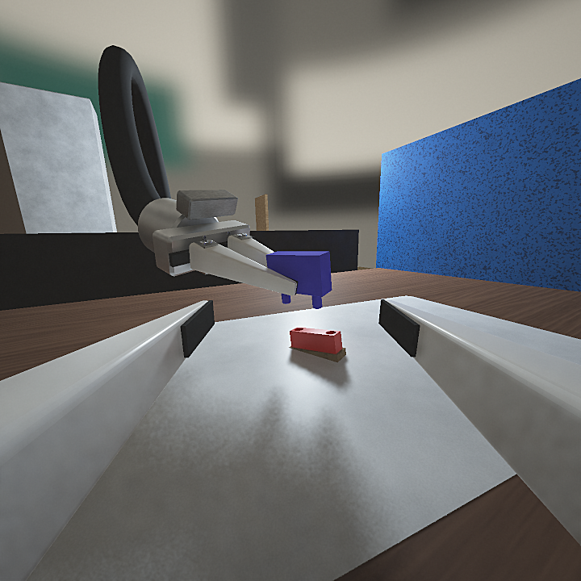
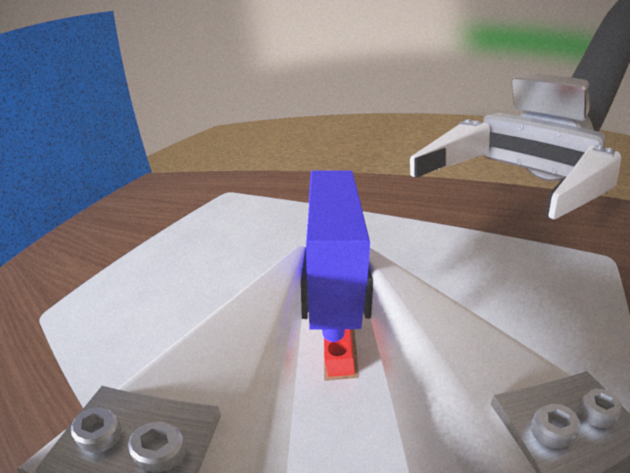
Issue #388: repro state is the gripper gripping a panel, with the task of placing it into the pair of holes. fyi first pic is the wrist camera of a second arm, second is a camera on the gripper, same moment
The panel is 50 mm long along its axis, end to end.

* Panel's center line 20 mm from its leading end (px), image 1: (299, 284)
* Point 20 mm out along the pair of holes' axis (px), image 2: (331, 293)

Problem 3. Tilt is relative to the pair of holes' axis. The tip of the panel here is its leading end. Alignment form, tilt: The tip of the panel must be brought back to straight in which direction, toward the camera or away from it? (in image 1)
The tip must be brought back 10° toward the camera.
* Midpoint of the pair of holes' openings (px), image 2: (336, 319)
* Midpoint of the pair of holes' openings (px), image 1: (314, 330)
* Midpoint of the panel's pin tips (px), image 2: (332, 303)

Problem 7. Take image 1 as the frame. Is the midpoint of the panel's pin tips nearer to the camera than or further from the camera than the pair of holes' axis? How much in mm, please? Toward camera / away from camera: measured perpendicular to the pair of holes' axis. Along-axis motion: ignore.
5.7 mm further

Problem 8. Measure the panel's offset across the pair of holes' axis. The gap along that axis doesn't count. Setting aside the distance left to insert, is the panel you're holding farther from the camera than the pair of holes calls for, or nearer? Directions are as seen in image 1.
Farther
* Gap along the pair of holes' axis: 24.9 mm
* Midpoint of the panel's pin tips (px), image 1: (301, 304)
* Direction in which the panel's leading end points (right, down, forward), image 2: [0.00, 0.86, 0.51]
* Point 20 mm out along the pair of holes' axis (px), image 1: (311, 310)
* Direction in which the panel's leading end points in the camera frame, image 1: [0.11, 0.94, 0.31]
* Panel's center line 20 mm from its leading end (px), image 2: (333, 266)
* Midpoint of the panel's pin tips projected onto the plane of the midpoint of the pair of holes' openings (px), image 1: (304, 330)
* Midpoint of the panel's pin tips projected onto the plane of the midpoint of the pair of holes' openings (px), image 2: (337, 336)
